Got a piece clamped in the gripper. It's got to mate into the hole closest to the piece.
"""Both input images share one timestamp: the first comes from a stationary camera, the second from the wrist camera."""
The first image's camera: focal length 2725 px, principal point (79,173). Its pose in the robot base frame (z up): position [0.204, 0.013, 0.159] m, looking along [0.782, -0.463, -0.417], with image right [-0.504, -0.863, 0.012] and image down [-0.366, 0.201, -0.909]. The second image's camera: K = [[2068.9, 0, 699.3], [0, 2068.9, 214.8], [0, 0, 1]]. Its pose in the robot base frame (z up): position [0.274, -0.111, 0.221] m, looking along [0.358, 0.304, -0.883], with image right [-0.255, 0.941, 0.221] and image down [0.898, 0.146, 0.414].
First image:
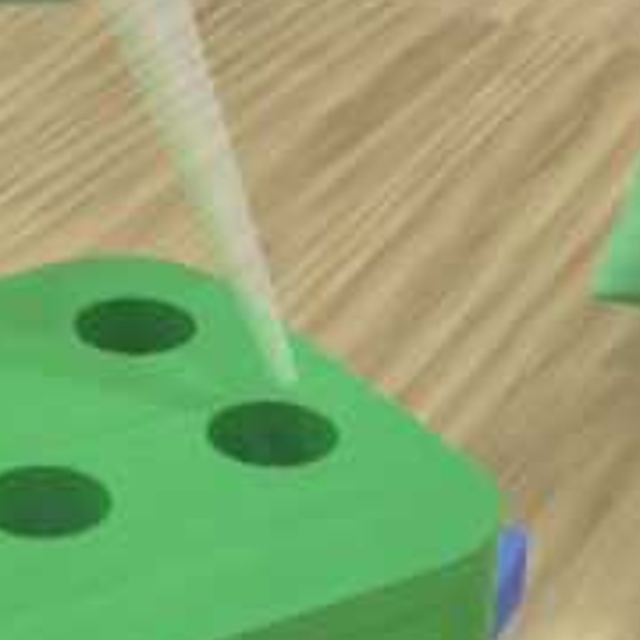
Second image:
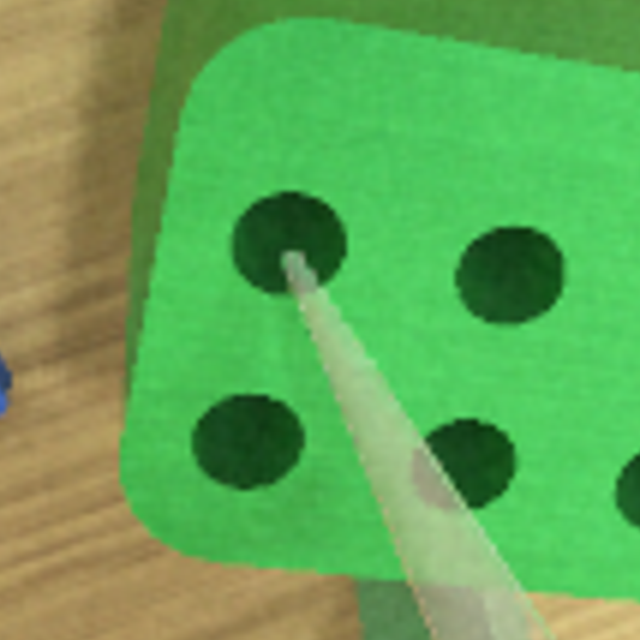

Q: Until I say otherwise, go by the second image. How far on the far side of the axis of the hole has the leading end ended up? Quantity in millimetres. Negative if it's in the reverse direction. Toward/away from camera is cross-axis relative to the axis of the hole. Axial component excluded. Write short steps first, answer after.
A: The second image: leading end at (290,258), hole at (288,245)
The first image: leading end at (286,379), hole at (272,433)
Let g be the gap along the axis, d the offset away from the second image's camera, and s the offset to the right in the second image
s ≈ 0.0 mm
In the second image it looks 1.2 mm out along the axis: 0.43 g + 0.9 d = 1.2
In the first image it looks 4.0 mm out along the axis: 0.87 g + 0.31 d - 0.39 s = 4.0
Solving: g = 5.0 mm, d = -1.0 mm
=> -1.0
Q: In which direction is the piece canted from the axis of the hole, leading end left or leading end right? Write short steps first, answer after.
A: Leading end at (290,258)
30 mm back along its center line: (419,502)
If it were straight, that would be at (310,442)
The difference has a component of 103.6 px right
At about 14.03 px/mm, that's 103.6 / 14.03 = 7.4 mm
Its back end leans asin(7.4 / 30) = 14° that way, so its leading end points left
=> Left
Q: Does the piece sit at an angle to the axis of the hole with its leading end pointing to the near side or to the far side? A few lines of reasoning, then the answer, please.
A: Leading end at (290,258)
30 mm back along its center line: (419,502)
If it were straight, that would be at (310,442)
The difference has a component of 87.8 px to the far side
At about 11.81 px/mm, that's 87.8 / 11.81 = 7.4 mm
Its back end leans asin(7.4 / 30) = 14° that way, so its leading end points to the near side
=> Near side
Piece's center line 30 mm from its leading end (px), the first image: (152,23)
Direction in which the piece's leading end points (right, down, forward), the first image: [0.34, 0.85, 0.40]
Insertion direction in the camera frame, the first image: [-0.01, 0.91, 0.42]
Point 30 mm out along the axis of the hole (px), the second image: (307,420)
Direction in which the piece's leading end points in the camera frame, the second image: [-0.45, -0.59, 0.67]
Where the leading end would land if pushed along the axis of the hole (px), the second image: (287,233)
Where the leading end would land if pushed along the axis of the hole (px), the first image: (283,438)
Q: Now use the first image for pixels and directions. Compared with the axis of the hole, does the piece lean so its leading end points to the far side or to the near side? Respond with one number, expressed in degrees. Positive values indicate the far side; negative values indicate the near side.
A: 2
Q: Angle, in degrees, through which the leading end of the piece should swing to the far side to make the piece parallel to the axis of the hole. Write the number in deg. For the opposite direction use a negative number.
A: -2
